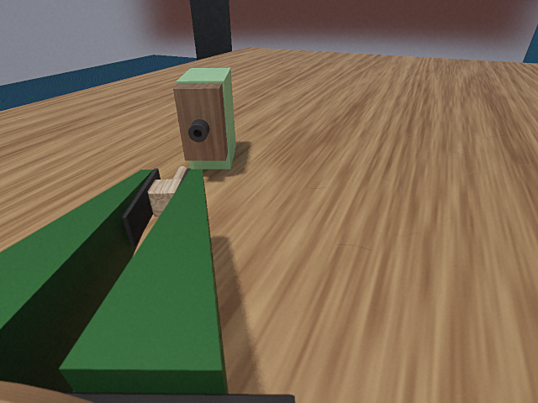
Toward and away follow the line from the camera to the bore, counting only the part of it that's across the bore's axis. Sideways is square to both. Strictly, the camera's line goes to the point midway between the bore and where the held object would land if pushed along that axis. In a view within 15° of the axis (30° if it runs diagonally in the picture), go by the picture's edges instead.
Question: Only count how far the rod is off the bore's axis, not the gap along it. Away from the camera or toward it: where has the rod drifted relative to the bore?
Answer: Away from it
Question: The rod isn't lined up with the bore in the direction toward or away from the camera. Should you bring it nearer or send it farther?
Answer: Nearer
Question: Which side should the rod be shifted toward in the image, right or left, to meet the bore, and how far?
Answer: Left, 2 mm
